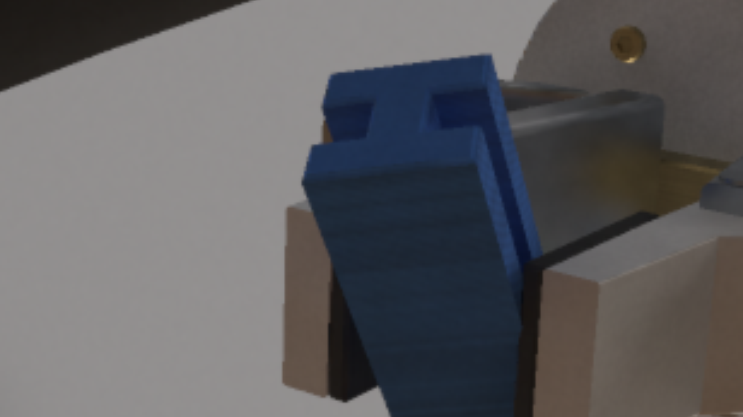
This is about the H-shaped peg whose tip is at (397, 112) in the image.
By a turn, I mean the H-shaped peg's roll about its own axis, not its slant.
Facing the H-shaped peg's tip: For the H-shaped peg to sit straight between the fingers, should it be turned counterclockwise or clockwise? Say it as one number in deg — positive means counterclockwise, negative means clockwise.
-25
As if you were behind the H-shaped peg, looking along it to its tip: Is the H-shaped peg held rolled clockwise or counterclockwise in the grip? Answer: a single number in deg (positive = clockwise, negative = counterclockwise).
25
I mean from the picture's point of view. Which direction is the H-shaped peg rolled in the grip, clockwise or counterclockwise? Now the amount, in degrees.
25° counterclockwise
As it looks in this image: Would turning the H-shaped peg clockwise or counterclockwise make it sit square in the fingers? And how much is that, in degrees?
25° clockwise
